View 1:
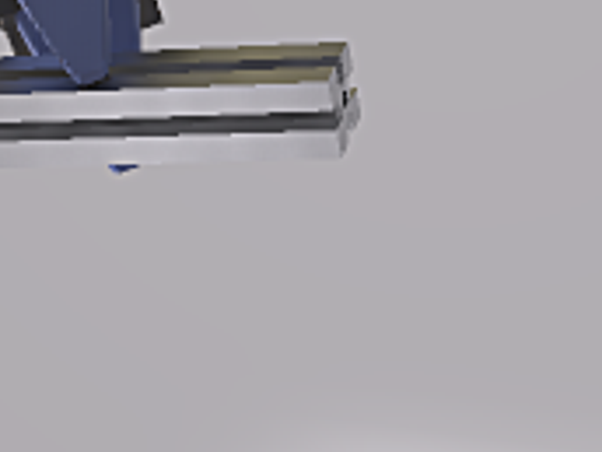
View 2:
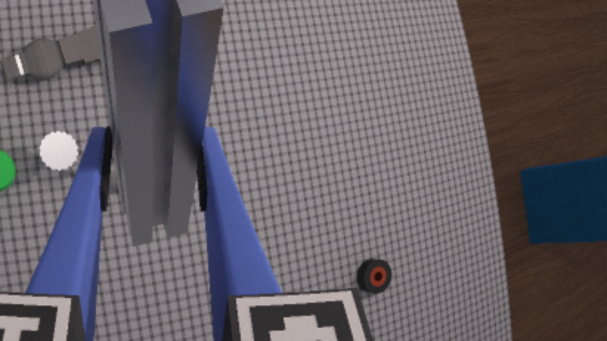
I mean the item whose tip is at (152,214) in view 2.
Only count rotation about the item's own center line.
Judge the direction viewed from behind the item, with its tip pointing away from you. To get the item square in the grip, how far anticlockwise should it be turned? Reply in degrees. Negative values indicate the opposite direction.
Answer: -15

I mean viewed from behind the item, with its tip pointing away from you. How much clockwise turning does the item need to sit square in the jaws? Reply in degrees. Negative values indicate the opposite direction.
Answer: 15
